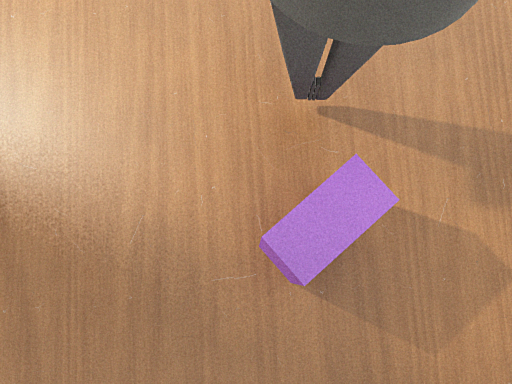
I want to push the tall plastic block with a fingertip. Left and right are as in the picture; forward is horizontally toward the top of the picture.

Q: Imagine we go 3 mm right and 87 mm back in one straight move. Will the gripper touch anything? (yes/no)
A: yes
